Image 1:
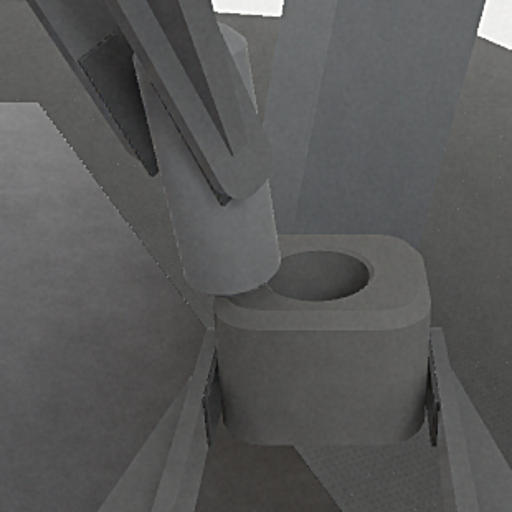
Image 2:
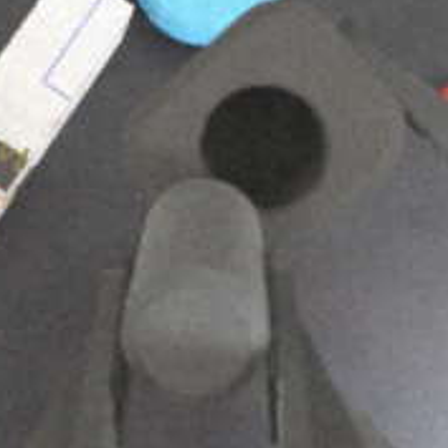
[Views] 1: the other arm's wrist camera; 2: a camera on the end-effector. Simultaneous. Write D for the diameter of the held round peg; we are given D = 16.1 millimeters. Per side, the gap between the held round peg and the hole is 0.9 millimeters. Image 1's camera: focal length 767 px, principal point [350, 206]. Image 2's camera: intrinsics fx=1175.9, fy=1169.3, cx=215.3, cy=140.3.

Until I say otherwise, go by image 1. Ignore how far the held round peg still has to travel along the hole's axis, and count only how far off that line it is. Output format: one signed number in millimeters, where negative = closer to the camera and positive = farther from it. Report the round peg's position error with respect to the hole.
-1.5
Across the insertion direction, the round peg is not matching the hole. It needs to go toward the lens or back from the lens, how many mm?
Back from the lens, 1.5 mm.
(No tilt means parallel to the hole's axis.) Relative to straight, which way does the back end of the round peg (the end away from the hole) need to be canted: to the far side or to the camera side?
Far side
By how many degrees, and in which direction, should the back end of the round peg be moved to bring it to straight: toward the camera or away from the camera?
5°, away from the camera
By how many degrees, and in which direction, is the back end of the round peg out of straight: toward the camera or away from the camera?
5°, toward the camera
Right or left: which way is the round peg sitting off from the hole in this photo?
left
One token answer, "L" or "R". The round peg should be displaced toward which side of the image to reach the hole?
R
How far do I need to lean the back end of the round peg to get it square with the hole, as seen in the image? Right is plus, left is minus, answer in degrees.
5°
